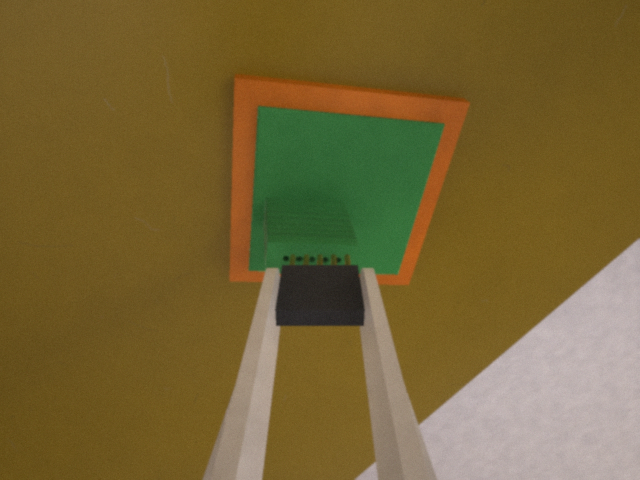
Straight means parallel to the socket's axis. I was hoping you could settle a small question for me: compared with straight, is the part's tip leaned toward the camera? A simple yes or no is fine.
No
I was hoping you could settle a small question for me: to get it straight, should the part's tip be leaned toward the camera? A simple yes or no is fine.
Yes
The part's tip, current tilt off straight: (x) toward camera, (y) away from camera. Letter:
y
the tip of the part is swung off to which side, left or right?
right
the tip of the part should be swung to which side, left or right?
left
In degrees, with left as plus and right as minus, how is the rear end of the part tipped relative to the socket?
+6°
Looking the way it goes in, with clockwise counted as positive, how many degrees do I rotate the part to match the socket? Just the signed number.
+7
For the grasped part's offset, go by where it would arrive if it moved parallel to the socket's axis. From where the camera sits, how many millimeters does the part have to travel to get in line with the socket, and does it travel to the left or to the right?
3.2 mm, to the left
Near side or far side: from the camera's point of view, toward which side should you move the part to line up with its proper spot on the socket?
Far side
